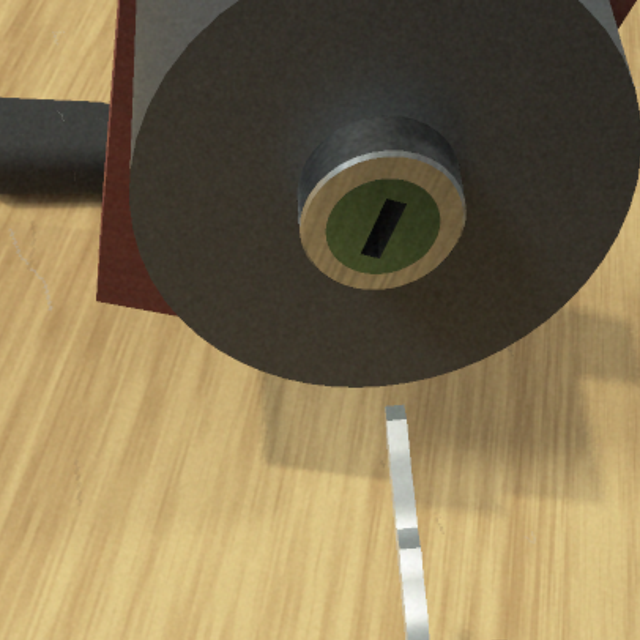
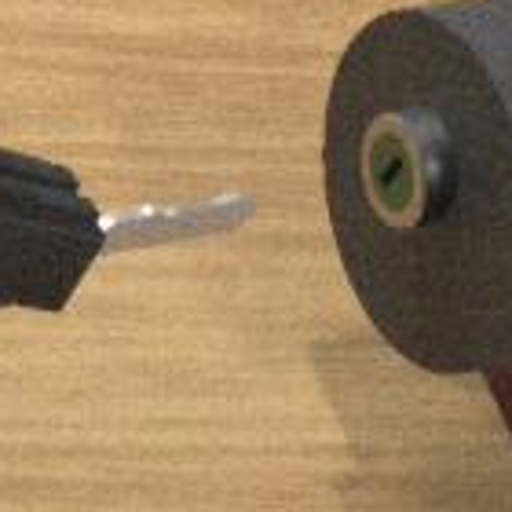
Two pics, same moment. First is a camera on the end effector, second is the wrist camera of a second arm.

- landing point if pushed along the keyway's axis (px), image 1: (375, 243)
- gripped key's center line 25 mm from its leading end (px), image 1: (415, 623)
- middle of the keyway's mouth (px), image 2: (391, 172)
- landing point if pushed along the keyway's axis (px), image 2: (386, 178)
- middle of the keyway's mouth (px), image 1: (382, 229)
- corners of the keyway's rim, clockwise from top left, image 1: (386, 198), (407, 203), (379, 258), (360, 253)

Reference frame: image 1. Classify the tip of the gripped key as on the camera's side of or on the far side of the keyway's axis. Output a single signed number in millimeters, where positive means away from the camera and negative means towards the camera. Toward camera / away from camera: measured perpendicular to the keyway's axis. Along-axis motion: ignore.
2

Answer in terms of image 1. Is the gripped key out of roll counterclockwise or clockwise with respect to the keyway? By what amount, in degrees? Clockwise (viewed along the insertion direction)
counterclockwise, 24 deg

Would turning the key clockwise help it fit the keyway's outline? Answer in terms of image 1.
Yes.
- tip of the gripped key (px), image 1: (394, 411)
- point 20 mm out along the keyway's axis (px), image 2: (281, 193)
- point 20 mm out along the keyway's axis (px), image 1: (398, 365)
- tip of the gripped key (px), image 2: (251, 205)
